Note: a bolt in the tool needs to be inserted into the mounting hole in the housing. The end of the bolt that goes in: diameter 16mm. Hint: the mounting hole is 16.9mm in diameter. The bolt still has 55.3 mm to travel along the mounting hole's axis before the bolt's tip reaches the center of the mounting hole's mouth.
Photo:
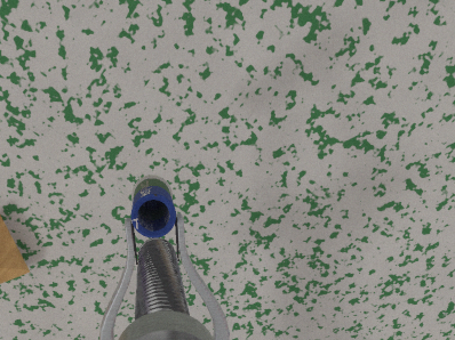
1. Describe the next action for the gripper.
Move the bolt 5.2 mm toward the top of the picture. Then push it straight in.
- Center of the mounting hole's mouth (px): (153, 216)
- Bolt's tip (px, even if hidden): (156, 255)
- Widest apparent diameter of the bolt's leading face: 34 px
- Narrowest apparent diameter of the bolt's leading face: 33 px
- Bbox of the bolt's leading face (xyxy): [139, 238, 174, 271]
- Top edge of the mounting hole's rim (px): (153, 200)
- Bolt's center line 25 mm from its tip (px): (158, 274)
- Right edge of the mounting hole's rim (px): (169, 216)
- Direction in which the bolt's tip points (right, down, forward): [-0.01, -0.23, 0.97]
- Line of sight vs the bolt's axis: 16 degrees
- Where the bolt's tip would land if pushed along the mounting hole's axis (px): (154, 226)
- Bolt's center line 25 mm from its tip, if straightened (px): (158, 274)
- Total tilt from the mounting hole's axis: 0 degrees
